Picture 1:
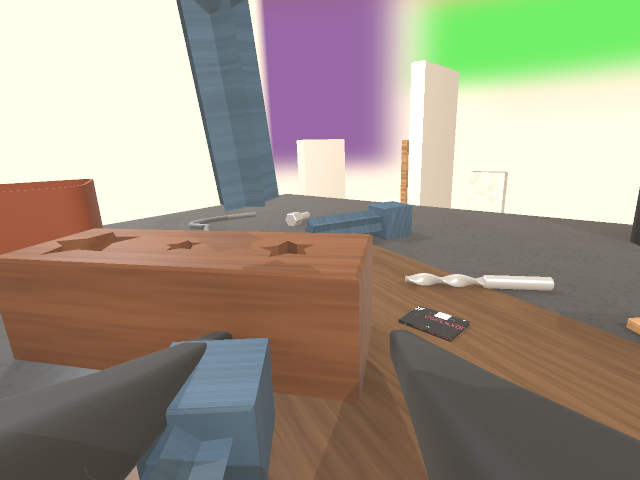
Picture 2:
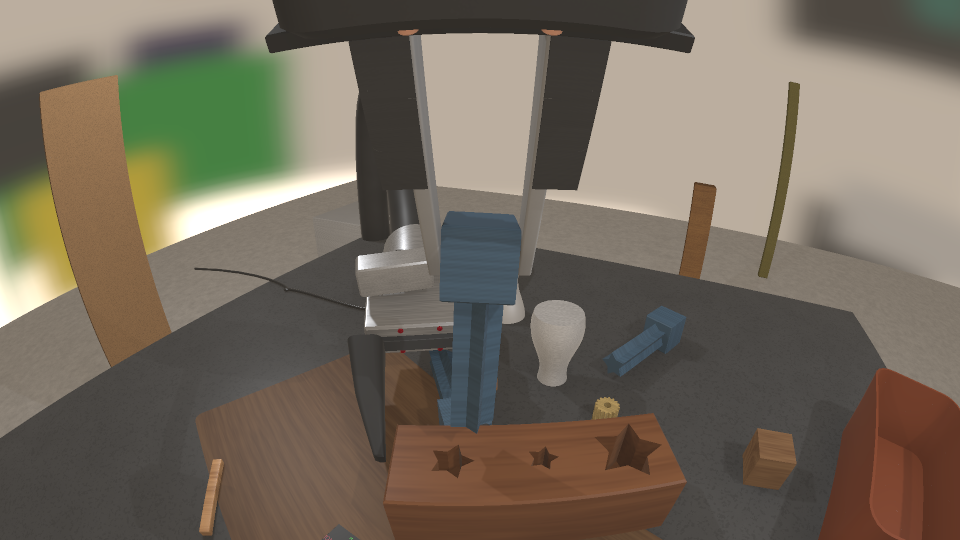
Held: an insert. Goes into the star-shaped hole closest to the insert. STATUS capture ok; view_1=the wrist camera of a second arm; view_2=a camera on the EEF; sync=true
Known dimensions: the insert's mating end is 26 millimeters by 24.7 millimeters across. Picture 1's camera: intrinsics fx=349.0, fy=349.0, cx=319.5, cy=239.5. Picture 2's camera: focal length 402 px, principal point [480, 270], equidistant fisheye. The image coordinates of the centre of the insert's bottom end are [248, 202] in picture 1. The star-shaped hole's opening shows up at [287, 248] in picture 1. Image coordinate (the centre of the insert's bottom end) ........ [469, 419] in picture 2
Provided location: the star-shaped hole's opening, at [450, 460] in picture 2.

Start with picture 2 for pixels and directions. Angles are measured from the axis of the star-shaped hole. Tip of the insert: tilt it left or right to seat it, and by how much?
Right by 3.7°
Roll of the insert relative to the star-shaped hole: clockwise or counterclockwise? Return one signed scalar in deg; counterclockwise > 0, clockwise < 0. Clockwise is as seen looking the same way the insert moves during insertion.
-1.3
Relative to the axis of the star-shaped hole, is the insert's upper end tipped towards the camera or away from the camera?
Away
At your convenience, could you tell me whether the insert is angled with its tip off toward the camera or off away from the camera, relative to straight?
Toward
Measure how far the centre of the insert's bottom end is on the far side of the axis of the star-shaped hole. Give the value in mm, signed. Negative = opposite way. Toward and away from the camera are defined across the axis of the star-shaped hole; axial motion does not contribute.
+12
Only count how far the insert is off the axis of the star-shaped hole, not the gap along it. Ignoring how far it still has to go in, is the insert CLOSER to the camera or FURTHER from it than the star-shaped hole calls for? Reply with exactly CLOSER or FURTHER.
FURTHER
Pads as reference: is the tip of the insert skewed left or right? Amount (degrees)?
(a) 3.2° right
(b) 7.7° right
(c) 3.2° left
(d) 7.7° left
c
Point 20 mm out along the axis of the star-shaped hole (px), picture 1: [285, 206]
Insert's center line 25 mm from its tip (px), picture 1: [237, 143]
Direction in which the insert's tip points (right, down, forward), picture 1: [0.11, 0.93, 0.34]
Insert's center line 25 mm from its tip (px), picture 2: [471, 385]
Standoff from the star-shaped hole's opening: 24 mm
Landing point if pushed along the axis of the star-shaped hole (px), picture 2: [470, 445]
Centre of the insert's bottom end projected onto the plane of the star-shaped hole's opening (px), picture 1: [253, 255]
